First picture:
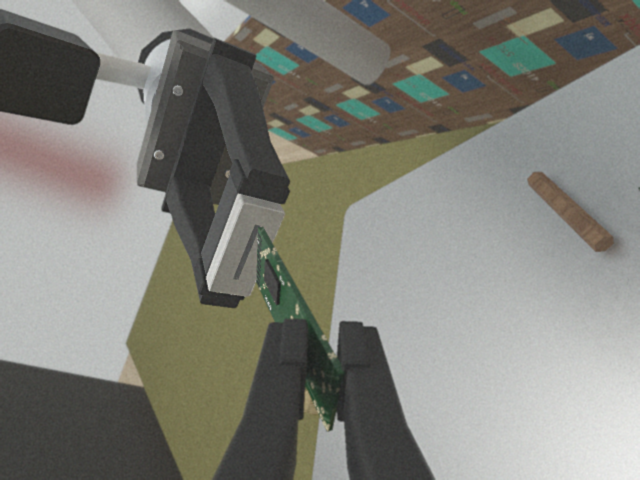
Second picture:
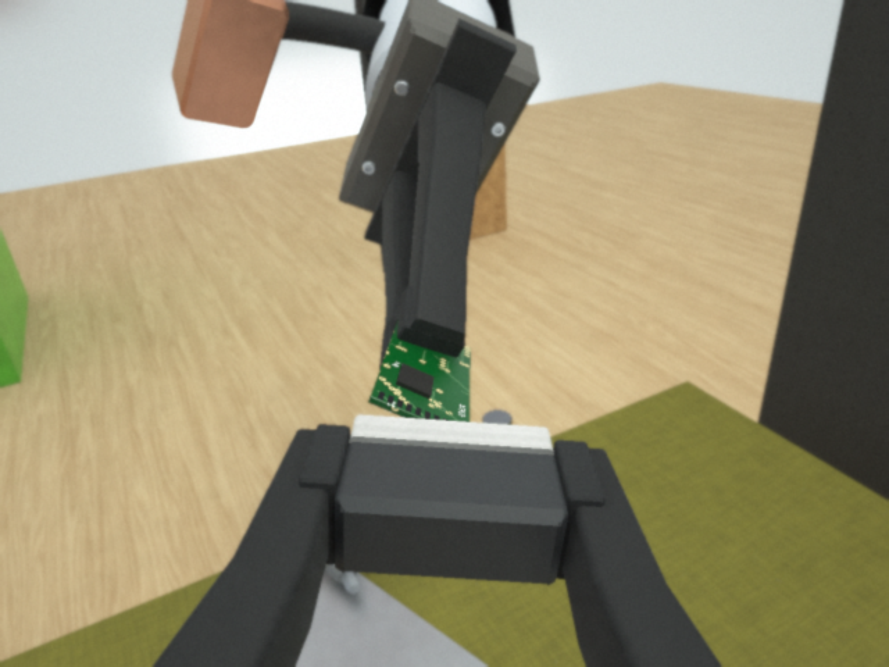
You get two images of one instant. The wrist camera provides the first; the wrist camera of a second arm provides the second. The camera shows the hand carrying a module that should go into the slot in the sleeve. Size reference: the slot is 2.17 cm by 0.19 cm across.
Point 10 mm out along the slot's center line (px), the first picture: (252, 270)
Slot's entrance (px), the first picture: (246, 253)
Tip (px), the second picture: (419, 420)
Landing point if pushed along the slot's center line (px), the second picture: (416, 451)
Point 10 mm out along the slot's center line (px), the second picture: (449, 424)
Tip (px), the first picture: (259, 255)
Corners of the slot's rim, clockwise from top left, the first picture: (255, 224), (260, 225), (238, 280), (232, 279)
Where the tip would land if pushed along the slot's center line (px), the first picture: (252, 237)
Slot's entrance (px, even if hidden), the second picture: (449, 454)
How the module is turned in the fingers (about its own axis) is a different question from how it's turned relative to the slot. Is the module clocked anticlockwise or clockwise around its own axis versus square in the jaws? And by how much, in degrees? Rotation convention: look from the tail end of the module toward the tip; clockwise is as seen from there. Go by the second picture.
Clockwise, 3 degrees
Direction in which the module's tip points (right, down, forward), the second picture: [-0.04, 0.31, -0.95]
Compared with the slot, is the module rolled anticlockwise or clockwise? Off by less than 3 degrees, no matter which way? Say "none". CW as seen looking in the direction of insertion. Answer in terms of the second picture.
Anticlockwise
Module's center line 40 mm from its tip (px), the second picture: (431, 352)
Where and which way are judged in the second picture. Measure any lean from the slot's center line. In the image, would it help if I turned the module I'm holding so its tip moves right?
Yes
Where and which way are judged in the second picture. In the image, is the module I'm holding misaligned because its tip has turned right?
No
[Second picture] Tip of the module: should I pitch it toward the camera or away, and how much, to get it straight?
Away, 7°
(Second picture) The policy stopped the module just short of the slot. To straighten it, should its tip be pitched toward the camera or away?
Its tip should be pitched away from the camera.
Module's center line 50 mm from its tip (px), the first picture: (327, 386)
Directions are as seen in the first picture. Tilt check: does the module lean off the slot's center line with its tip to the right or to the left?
Left
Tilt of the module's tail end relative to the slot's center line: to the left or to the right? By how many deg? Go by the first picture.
Right, 4 degrees
